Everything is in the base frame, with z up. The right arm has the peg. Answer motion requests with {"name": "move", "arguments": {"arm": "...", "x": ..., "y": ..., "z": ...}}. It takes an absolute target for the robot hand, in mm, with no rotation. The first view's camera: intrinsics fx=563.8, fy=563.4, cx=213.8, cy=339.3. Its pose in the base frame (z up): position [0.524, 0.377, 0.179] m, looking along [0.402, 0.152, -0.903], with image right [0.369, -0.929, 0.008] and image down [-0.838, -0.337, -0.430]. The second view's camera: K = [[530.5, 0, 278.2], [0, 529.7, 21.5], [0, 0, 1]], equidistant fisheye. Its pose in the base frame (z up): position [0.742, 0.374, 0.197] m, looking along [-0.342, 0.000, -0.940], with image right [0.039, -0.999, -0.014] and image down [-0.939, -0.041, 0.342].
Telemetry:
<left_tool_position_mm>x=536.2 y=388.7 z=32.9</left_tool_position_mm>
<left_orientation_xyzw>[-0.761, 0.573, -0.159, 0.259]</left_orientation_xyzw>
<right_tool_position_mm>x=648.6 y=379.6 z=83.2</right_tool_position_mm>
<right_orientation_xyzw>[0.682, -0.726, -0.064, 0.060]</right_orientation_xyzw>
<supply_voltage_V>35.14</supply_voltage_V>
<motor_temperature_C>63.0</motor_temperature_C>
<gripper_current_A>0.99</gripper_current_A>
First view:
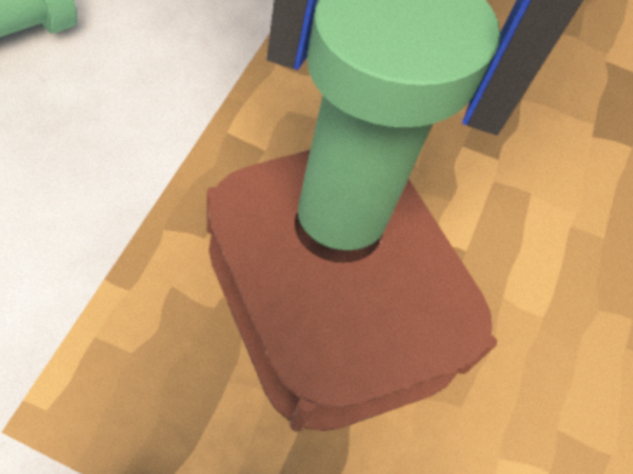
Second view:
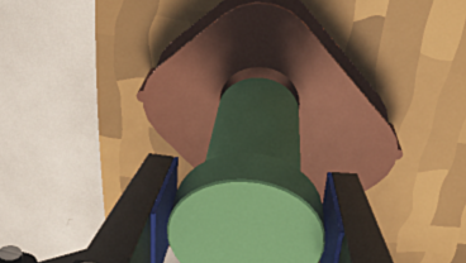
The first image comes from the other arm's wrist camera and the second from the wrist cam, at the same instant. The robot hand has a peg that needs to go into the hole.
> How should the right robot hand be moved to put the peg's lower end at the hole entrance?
{"name": "move", "arguments": {"arm": "right", "x": 648.9, "y": 379.5, "z": 76.0}}
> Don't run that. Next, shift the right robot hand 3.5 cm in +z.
{"name": "move", "arguments": {"arm": "right", "x": 648.6, "y": 379.6, "z": 118.2}}
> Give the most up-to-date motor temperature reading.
63.0 C
